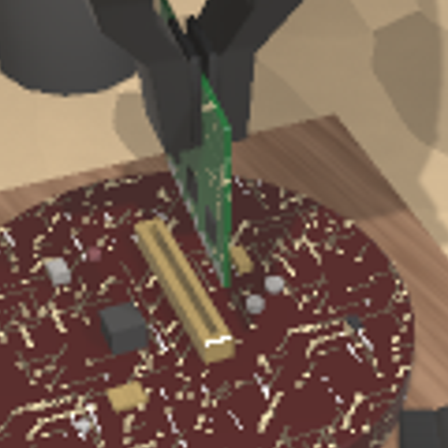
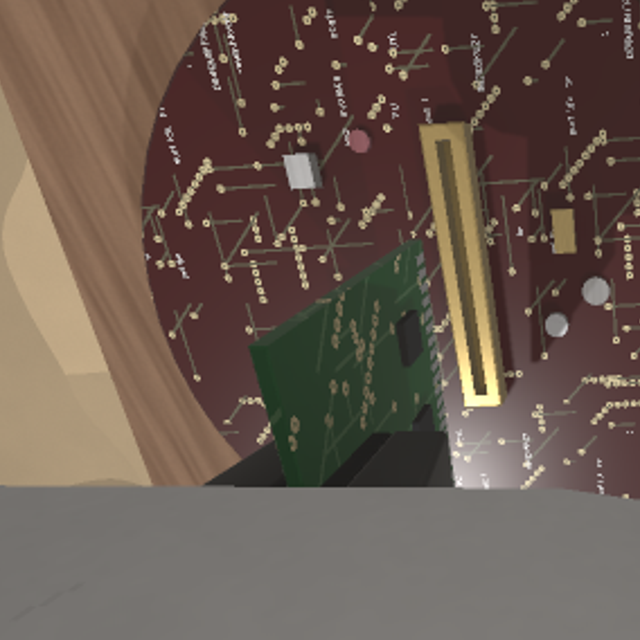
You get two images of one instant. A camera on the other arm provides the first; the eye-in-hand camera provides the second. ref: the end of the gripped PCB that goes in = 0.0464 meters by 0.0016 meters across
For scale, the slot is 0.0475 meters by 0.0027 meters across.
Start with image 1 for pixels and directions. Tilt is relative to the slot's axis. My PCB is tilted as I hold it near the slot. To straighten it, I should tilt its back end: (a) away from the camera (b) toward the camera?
a

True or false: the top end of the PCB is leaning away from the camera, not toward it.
False

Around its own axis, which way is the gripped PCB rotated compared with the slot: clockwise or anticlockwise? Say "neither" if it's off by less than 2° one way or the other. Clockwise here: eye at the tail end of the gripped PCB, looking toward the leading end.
clockwise

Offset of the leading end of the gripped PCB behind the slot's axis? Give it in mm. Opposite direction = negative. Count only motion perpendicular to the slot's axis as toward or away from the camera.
-12.9

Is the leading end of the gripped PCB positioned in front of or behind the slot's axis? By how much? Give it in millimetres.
in front, 12.9 mm

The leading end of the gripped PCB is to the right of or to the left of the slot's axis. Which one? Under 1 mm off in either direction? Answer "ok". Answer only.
right

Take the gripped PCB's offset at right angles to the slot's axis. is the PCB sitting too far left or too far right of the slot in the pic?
too far right

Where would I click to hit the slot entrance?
[181, 277]

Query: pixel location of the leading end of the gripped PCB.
[196, 221]

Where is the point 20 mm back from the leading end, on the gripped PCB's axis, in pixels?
[195, 158]

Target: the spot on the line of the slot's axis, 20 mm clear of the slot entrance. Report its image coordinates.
[178, 218]

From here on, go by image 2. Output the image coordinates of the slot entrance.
[463, 277]

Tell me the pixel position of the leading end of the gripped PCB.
[437, 388]

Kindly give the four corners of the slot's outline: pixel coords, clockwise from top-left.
[434, 140], [449, 139], [487, 395], [474, 395]

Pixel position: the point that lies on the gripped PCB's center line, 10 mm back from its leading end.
[420, 414]

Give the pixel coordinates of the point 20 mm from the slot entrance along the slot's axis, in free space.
[437, 293]

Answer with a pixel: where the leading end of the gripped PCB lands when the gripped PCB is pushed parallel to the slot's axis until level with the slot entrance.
[473, 347]

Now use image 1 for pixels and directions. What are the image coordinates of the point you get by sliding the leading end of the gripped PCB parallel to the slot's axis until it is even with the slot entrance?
[200, 309]
